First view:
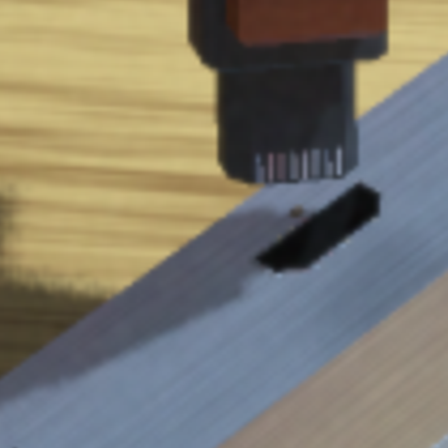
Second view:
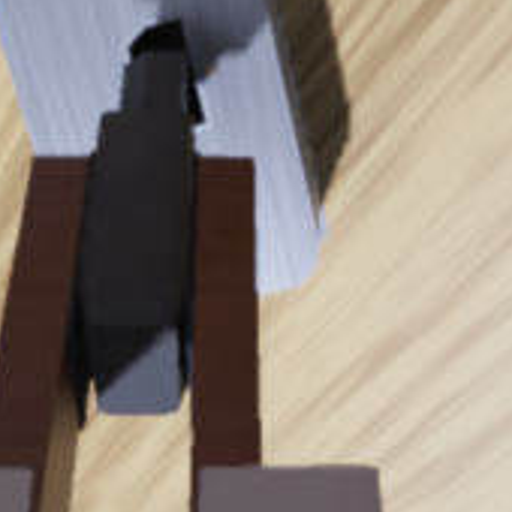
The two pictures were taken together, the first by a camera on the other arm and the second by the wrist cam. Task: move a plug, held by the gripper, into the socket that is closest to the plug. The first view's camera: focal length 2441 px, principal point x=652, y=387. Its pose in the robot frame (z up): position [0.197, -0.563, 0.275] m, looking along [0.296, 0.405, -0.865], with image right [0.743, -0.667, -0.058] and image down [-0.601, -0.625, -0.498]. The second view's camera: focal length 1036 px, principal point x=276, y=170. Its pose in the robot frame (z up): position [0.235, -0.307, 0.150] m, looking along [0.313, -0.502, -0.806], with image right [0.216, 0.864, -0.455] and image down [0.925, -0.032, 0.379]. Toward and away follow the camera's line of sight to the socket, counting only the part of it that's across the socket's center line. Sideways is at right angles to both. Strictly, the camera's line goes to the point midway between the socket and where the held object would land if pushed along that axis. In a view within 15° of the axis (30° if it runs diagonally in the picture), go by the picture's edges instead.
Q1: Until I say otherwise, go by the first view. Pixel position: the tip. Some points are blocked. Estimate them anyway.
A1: x=291, y=170
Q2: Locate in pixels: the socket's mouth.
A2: x=324, y=230
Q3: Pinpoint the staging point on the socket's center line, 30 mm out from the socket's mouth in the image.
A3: x=217, y=36
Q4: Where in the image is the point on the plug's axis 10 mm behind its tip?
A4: x=289, y=92
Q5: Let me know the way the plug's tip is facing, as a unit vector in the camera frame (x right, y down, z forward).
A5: [-0.04, 0.90, 0.44]
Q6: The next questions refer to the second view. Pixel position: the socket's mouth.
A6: x=165, y=78
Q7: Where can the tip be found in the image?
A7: x=156, y=94
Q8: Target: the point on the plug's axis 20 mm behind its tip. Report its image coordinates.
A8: x=148, y=195
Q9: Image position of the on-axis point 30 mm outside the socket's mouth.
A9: x=130, y=136
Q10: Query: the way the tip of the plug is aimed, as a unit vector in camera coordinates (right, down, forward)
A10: [-0.03, -0.71, 0.70]
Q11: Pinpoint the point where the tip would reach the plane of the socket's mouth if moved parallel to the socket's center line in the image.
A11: x=166, y=78
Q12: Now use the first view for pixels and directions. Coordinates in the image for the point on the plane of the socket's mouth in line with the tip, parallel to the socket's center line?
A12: x=324, y=230
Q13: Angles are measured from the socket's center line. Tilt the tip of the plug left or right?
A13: Right
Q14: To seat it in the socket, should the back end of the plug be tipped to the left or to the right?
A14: left
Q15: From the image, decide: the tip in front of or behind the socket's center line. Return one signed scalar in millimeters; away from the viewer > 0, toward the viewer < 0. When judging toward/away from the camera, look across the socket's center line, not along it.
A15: 0.1
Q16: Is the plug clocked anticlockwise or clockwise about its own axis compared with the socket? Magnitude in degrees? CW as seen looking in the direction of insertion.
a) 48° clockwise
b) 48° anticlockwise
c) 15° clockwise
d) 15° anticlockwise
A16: c
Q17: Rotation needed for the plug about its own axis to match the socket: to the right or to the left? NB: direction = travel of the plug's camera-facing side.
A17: right
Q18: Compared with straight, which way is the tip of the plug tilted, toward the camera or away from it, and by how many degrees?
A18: Toward the camera, 6°
